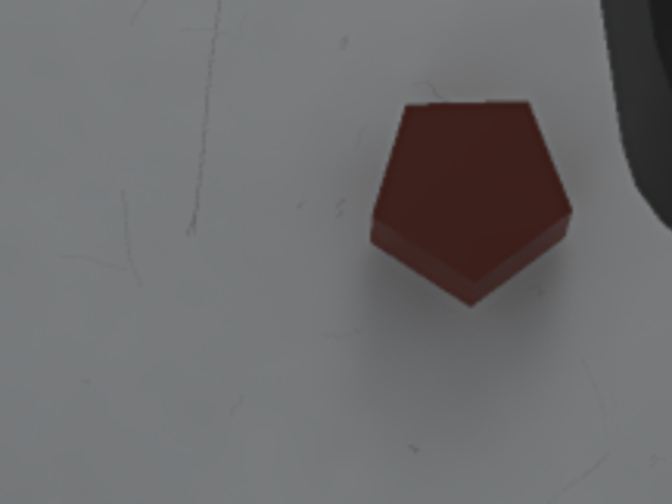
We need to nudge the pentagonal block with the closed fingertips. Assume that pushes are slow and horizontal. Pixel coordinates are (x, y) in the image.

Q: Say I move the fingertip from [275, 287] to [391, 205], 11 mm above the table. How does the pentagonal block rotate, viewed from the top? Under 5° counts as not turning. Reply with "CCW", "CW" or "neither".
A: CW

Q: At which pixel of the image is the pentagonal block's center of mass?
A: [468, 196]

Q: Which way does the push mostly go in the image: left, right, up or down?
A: right
